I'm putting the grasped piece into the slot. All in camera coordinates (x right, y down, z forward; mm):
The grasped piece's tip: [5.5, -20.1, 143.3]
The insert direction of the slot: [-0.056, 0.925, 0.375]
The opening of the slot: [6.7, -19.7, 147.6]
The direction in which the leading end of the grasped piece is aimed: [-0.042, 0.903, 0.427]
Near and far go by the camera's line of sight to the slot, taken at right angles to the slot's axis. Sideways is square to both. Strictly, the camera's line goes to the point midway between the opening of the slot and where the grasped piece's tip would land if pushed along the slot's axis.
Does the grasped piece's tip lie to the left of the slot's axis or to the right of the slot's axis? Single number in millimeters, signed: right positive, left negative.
-1.2
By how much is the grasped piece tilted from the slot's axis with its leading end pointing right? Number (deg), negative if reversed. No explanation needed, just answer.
0.6
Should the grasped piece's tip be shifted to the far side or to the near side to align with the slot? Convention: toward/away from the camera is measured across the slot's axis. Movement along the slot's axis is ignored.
Far side
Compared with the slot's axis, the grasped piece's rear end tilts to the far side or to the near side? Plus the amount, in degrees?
Near side, 3.3°
